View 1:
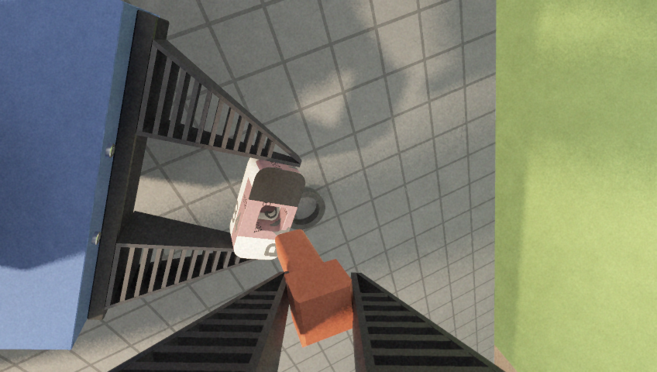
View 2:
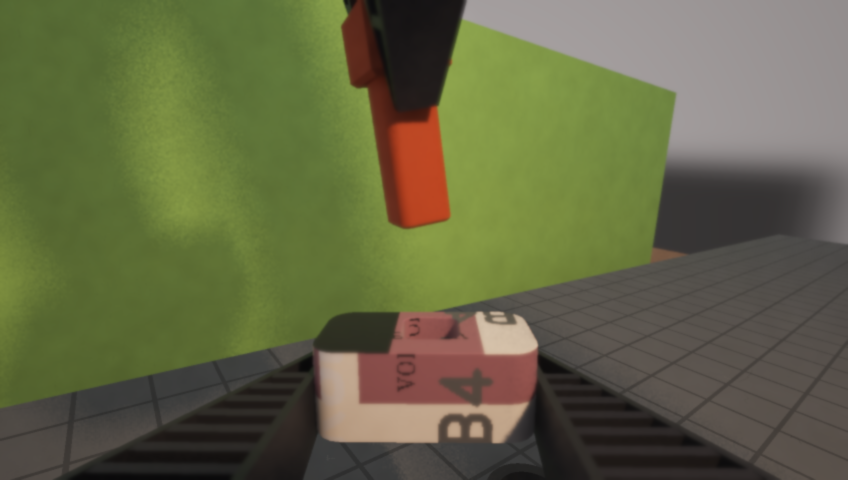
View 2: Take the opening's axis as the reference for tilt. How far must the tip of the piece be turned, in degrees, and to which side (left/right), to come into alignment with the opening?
7 degrees, left
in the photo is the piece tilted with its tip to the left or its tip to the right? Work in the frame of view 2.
right
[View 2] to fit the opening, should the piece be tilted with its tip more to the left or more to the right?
left
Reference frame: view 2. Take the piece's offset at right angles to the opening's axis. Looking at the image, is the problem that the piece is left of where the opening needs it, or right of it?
It's left of it.
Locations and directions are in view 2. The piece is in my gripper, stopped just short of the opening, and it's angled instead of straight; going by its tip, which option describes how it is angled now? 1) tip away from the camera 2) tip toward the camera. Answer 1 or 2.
1
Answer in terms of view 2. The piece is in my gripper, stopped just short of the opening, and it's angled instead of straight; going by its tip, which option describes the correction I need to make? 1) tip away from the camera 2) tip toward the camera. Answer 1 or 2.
2
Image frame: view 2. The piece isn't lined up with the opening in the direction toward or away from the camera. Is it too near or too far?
Too far
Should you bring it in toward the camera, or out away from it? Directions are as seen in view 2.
In toward the camera
